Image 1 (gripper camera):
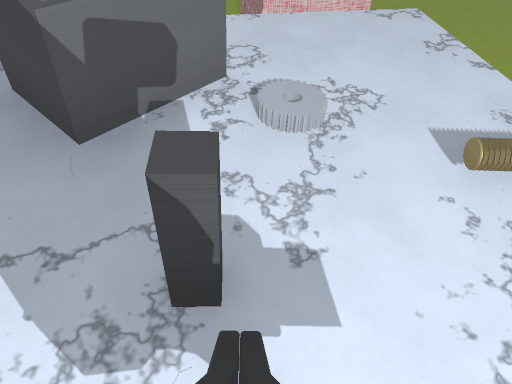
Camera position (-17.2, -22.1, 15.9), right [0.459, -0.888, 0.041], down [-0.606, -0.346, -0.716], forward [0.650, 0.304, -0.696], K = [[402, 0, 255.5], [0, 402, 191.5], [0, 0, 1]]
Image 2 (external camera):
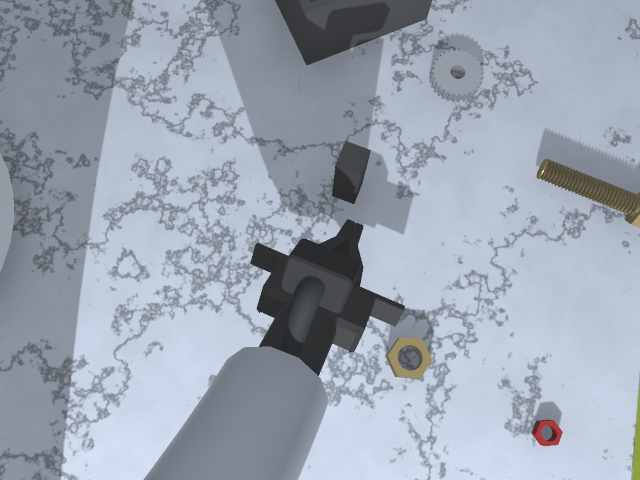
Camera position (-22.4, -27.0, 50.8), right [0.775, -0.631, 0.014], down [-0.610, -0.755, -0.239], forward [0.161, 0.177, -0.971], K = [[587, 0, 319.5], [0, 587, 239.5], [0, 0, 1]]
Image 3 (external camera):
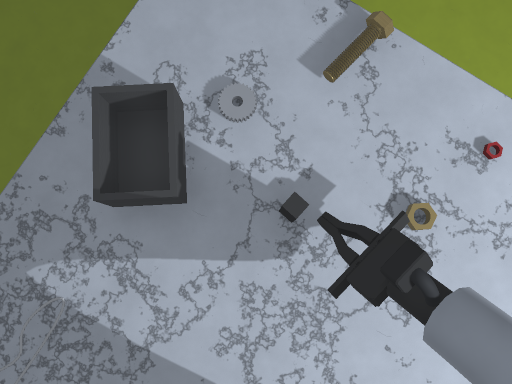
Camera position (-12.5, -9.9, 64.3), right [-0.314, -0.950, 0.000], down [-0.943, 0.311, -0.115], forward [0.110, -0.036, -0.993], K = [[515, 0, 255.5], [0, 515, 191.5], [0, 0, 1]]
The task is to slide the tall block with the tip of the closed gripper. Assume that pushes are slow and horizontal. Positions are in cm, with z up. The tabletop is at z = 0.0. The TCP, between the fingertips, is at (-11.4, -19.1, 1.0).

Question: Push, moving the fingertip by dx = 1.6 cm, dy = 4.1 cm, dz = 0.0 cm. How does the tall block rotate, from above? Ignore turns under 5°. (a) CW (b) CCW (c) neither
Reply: a

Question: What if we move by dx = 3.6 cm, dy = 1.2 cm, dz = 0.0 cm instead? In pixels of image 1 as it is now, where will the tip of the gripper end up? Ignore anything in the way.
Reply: (254, 271)

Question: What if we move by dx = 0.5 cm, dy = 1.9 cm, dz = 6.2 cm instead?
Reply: (191, 217)
